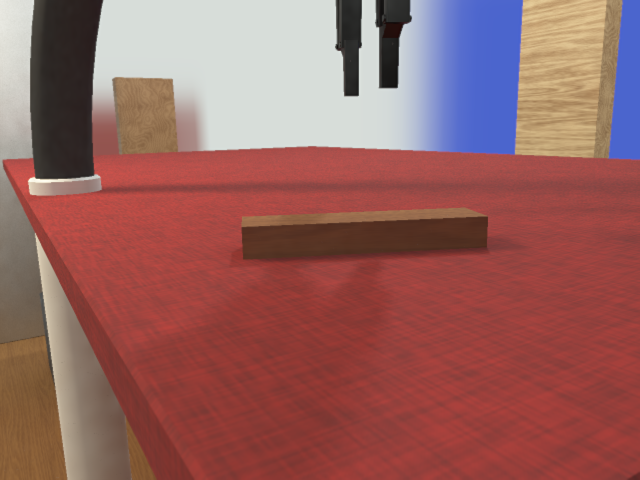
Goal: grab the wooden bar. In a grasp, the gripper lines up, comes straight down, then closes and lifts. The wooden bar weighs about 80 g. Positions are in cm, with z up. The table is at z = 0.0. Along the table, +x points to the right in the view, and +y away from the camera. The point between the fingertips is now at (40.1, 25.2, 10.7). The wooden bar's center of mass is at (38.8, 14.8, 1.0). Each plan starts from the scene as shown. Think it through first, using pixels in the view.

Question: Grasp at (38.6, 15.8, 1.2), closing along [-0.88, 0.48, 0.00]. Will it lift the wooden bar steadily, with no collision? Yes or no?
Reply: Open fingertips: (297, 222) and (424, 232)
Their height above the table: 1.2 cm
Way in: a finger hits the wooden bar at (428, 217).
Answer: No

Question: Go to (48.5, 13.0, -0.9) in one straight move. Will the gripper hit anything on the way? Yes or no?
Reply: Path of the gripper's tip: (367, 92) to (513, 264)
Height above the table: 10.7 cm to -0.9 cm
After 17.4 cm, a finger hits the table at (472, 232).
Answer: Yes

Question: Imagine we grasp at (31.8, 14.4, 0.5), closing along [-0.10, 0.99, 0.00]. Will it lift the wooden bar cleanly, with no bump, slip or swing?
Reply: Open fingertips: (258, 229) and (256, 260)
Their height above the table: 0.5 cm
Way in: clear.
The fingers overlap it by 1.6 cm from their tips.
Width at the pads: 3.8 cm
Once gripped, the pads press on it head-on.
Weight: about 80 g
Center of mass: (362, 231), 7.1 cm horizontally from the middle of where it's gripped
The pads can hold that.
Answer: Yes.

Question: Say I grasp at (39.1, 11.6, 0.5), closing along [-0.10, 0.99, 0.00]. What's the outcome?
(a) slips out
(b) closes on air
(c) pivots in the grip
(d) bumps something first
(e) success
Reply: Open fingertips: (356, 235) and (387, 270)
Their height above the table: 0.5 cm
Way in: a finger hits the wooden bar at (346, 213).
Answer: d

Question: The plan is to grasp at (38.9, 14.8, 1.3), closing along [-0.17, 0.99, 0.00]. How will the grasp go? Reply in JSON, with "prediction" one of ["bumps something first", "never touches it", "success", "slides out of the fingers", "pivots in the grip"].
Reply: Open fingertips: (348, 216) and (384, 243)
Their height above the table: 1.3 cm
Way in: clear.
The fingers overlap it by 0.8 cm from their tips.
Width at the pads: 3.9 cm
Once gripped, the pads press on it head-on.
Weight: about 80 g
Center of mass: (362, 231), 0.1 cm horizontally from the middle of where it's gripped
The pads can hold that.
Answer: {"prediction": "success"}
